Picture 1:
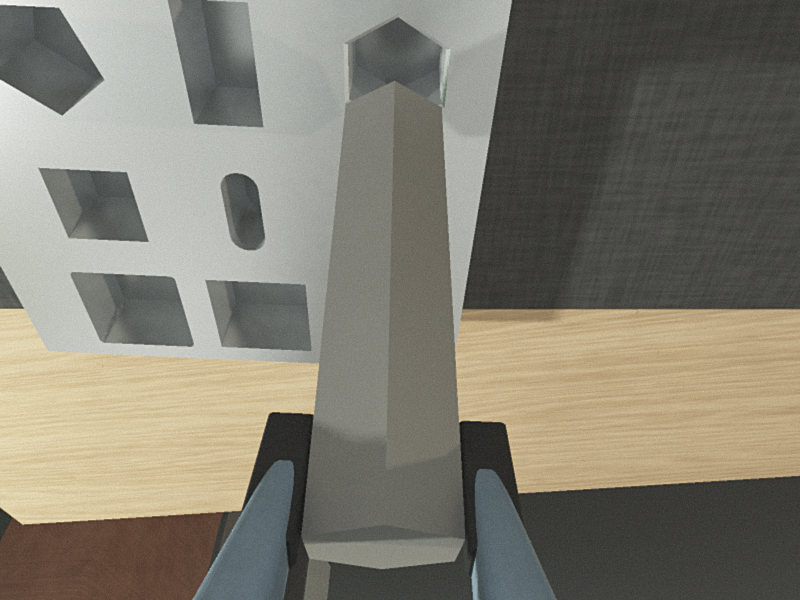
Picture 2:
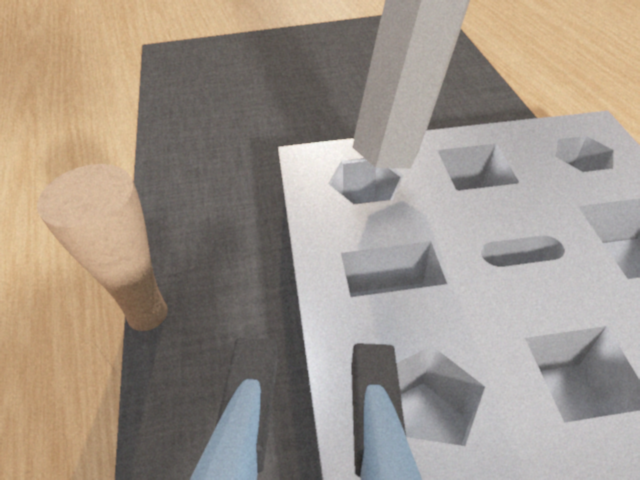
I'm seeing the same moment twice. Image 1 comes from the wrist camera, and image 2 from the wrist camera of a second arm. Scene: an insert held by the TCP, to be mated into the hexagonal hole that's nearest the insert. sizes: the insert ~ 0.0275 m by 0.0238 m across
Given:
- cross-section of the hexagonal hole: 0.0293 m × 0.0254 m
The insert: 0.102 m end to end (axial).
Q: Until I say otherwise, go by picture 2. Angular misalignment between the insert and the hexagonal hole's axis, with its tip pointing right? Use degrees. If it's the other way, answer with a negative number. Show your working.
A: Tip at [386, 149]
50 mm back along its center line: [422, 20]
If it were straight, that would be at [395, 21]
The difference has a component of 27.2 px right
At about 3.19 px/mm, that's 27.2 / 3.19 = 8.5 mm
Its tail end leans asin(8.5 / 50) = 10° that way, so its tip points left
Answer: -10
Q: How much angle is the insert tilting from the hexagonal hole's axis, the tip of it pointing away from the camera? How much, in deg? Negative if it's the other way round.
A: -4
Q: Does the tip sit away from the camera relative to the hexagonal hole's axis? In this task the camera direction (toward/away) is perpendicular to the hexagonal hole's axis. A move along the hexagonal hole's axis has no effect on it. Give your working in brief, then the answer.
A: Picture 2: tip at [386, 149], hexagonal hole at [365, 179]
Picture 1: tip at [393, 128], hexagonal hole at [395, 76]
Let g be the gap along the axis, d the offset away from picture 2's camera, and s the offset to the right in picture 2
s ≈ 7.3 mm
In picture 2 it looks 11.8 mm out along the axis: 0.75 g + 0.66 d - 0.02 s = 11.8
In picture 1 it looks 0.2 mm across the axis (right is positive): 0.98 d - 0.21 s = 0.2
Solving: g = 14.4 mm, d = 1.8 mm
Answer: yes
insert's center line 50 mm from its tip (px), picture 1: [389, 282]
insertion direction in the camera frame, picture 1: [0.02, -0.69, 0.73]
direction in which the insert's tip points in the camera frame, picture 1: [0.01, -0.81, 0.59]
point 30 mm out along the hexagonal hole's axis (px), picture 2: [368, 116]
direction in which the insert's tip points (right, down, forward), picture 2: [-0.15, 0.70, 0.70]
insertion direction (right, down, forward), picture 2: [0.03, 0.67, 0.74]
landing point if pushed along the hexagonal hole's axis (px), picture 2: [383, 177]
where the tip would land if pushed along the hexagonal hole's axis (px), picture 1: [394, 103]
